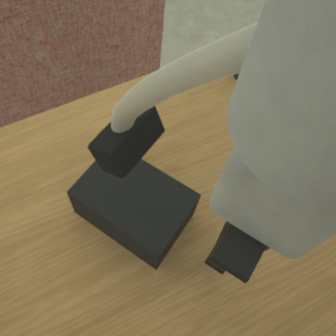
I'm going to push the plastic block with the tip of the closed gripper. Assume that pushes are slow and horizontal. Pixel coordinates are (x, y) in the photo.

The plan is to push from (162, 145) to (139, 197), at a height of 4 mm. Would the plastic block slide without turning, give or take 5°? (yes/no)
yes
